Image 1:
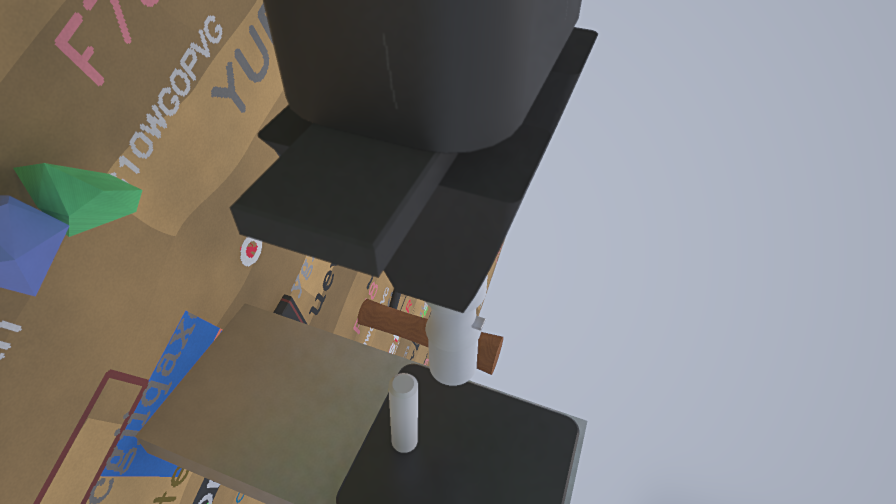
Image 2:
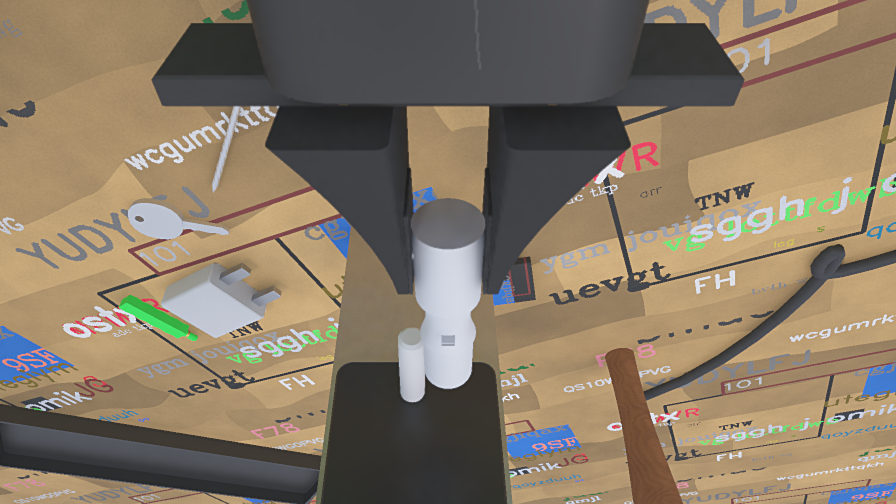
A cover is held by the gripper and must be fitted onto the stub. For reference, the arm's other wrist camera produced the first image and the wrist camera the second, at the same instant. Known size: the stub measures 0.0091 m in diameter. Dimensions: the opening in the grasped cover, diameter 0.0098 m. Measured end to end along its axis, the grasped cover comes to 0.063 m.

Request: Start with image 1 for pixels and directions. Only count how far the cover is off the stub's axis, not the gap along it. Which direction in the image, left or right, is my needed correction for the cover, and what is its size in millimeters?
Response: Left, 15.2 mm

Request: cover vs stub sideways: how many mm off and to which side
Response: 15.2 mm, right

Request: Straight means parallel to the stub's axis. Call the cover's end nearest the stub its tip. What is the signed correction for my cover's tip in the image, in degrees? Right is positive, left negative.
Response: -2.5°

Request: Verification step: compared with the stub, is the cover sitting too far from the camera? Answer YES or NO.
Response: YES

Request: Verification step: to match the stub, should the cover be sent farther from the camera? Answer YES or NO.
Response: NO

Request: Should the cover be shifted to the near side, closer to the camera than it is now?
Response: Yes
